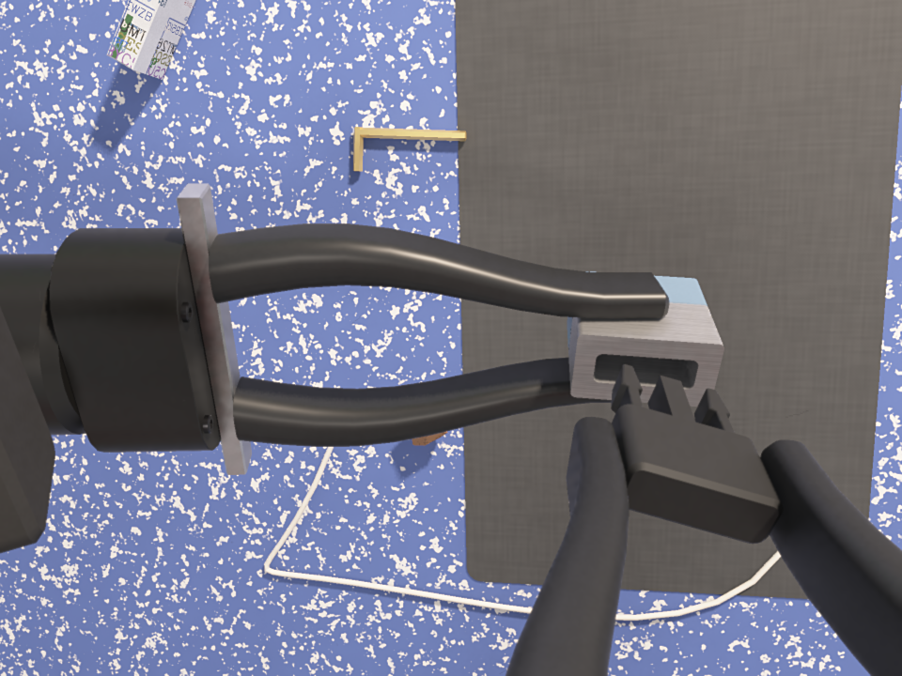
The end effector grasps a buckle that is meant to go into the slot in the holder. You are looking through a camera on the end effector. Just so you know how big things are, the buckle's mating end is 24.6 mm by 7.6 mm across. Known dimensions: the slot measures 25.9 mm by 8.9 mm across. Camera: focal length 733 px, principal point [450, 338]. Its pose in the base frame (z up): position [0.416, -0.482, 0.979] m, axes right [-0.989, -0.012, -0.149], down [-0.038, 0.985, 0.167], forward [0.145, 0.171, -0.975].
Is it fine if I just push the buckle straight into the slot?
No. Swing the buckle's tail end 5 deg away from the viewer, pivoting on its tip. Roll it 13 deg anticlockwise, as seen from its tail end. Move the buckle 3 mm to the left and 8 mm away from the viewer. Then guide it straight in.
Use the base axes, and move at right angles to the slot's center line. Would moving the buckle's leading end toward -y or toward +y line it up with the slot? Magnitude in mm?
+y, 8 mm
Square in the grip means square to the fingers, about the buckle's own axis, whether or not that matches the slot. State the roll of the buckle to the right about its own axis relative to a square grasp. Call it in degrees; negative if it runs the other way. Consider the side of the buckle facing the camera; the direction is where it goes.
10
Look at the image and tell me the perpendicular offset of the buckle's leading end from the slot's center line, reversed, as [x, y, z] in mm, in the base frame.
[0.9, 8.2, -3.1]
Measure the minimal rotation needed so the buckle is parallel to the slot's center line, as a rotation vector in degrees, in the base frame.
[-5, 0, 0]
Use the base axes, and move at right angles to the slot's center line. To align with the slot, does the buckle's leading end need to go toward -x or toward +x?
+x
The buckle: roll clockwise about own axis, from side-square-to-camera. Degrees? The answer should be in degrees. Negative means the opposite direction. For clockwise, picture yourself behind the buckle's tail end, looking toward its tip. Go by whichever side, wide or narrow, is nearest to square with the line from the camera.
36
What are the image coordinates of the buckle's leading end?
[663, 391]
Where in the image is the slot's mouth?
[645, 371]
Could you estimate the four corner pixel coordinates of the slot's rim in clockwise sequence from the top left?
[596, 353], [699, 360], [693, 389], [592, 382]
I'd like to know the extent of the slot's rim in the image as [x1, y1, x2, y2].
[592, 353, 699, 389]
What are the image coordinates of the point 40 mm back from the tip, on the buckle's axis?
[697, 502]
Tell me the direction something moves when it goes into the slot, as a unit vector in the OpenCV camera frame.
[0.11, -0.51, 0.85]
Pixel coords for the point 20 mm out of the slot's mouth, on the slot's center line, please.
[655, 418]
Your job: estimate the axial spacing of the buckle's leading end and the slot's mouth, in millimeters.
21 mm
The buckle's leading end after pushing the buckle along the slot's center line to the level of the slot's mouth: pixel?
[652, 342]
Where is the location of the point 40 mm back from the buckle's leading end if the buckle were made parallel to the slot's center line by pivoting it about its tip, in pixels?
[694, 517]
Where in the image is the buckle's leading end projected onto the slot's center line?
[656, 421]
